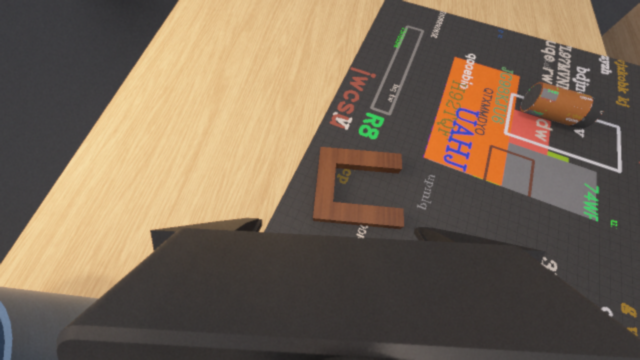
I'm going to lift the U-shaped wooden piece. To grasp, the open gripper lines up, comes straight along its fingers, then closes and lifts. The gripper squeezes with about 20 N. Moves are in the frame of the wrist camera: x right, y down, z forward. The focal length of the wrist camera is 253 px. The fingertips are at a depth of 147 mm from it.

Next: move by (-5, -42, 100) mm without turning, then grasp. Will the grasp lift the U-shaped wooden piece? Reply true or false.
false

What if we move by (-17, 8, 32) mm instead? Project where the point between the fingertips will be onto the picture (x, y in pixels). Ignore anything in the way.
(311, 228)

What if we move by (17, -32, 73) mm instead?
(351, 174)

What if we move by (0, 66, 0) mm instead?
(338, 338)

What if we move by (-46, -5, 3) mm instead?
(261, 216)

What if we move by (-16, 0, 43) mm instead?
(313, 215)

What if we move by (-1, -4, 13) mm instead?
(335, 216)

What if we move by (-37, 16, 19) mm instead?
(280, 245)
